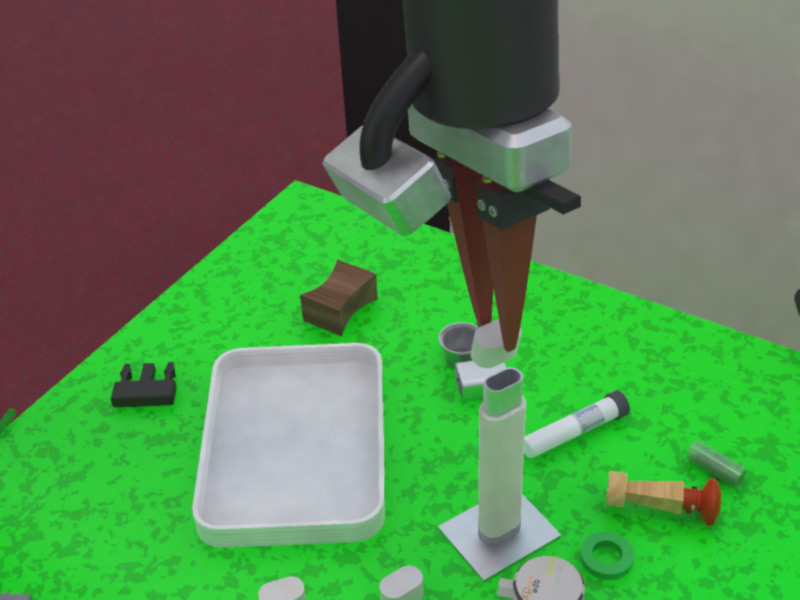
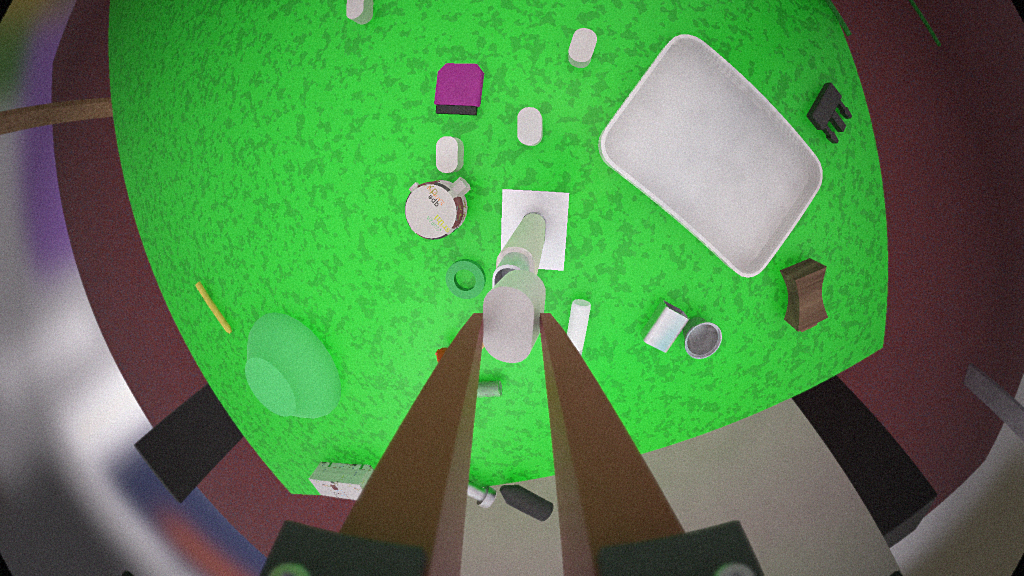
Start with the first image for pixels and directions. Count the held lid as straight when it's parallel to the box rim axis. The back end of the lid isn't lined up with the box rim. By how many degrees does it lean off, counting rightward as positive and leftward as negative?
+7.2°
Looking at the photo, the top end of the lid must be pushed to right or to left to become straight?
left
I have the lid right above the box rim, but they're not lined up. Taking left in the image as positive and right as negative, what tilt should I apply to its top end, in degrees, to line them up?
7.2°
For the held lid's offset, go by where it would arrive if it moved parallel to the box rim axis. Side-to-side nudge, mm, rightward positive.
5.2 mm
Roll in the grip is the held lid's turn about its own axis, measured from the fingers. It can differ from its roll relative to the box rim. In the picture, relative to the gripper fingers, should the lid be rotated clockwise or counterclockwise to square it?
It should be rotated counterclockwise.
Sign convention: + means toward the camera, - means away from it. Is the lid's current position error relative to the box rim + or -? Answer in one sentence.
The error is -.
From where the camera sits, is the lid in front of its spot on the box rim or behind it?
behind
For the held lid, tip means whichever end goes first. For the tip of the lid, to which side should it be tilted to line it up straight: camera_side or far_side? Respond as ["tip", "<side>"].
["tip", "camera_side"]
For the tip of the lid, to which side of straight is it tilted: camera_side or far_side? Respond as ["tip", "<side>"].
["tip", "far_side"]
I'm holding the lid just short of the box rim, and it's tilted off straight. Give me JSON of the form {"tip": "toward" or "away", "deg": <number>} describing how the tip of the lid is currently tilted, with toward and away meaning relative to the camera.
{"tip": "away", "deg": 6.4}
